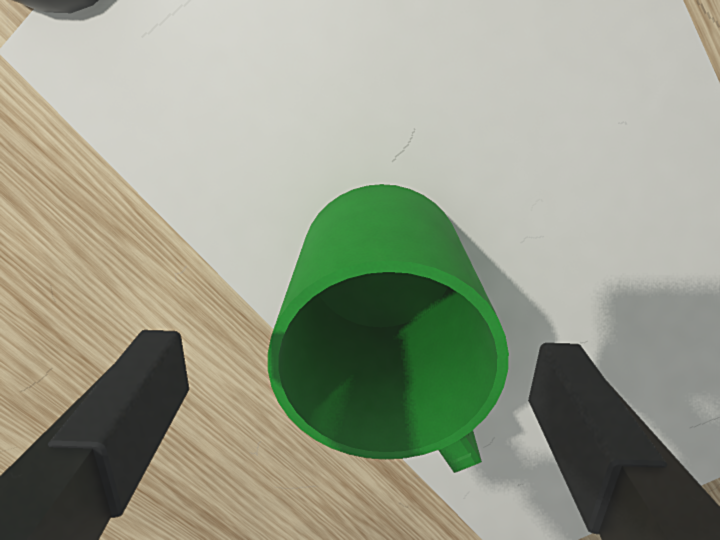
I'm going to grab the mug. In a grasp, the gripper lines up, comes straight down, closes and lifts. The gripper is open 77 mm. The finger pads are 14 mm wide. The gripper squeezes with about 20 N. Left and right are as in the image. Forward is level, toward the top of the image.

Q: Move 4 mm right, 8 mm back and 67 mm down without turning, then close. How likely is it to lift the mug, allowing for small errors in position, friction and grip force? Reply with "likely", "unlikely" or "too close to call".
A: too close to call
